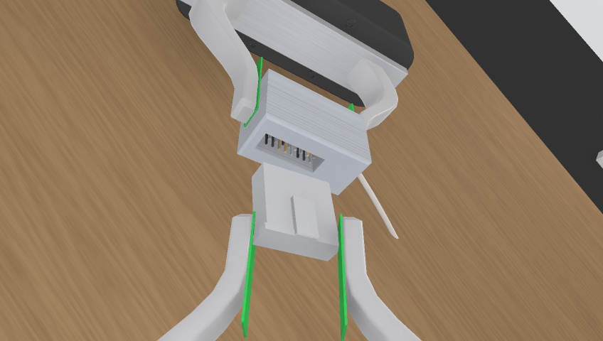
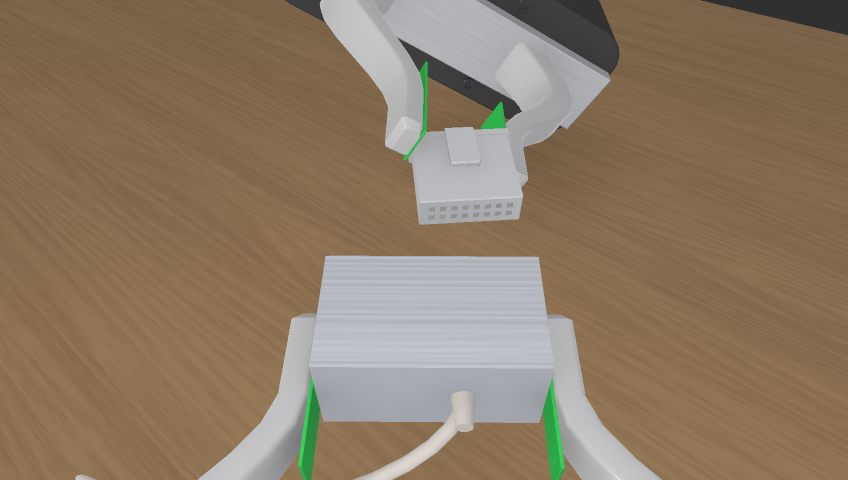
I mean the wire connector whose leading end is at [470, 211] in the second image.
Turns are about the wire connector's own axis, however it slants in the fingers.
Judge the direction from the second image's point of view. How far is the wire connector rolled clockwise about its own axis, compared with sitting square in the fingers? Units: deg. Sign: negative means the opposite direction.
-30
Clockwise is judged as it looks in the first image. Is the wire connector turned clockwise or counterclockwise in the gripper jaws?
clockwise
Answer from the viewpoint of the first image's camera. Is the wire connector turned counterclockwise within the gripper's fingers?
no
